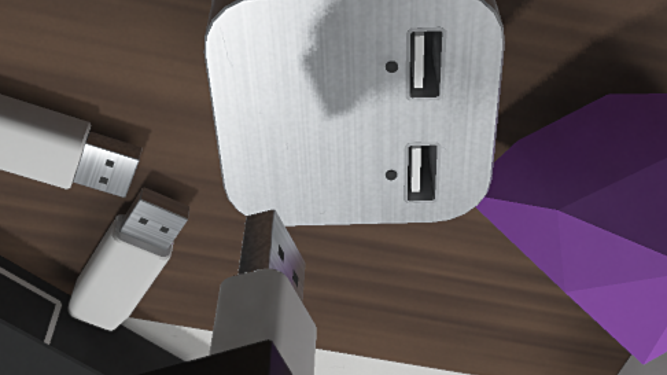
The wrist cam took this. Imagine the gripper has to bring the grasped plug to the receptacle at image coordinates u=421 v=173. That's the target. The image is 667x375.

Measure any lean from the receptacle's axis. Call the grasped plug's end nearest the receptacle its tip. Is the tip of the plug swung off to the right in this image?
Yes.

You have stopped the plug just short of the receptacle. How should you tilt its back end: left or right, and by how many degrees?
Right, 2°

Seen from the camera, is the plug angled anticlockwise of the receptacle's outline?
Yes

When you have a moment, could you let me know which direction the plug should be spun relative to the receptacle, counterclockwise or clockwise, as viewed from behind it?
Clockwise

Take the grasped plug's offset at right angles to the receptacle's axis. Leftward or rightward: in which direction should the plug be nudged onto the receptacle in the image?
Rightward

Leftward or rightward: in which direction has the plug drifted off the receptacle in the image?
Leftward

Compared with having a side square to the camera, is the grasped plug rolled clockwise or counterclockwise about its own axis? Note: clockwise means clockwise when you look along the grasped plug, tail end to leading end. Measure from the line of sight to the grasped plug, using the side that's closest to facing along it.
counterclockwise

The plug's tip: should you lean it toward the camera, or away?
away

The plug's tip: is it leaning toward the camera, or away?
toward

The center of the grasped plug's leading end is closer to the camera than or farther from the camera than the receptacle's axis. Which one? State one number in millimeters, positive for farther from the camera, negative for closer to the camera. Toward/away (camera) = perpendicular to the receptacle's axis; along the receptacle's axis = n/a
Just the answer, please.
-8

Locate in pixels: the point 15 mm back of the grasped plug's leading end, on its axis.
(267, 324)

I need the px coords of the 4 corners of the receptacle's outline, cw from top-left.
(408, 145), (437, 144), (434, 200), (407, 200)

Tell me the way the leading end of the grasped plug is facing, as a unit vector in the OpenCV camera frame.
[0.04, -0.61, 0.79]

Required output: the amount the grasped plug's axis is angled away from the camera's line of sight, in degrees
47°

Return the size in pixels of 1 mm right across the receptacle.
5.9

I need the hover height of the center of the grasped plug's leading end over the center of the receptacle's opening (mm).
23 mm

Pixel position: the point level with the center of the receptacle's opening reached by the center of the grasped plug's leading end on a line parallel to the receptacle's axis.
(283, 140)

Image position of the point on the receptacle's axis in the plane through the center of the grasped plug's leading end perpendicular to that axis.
(435, 274)

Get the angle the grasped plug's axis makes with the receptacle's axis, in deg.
3°
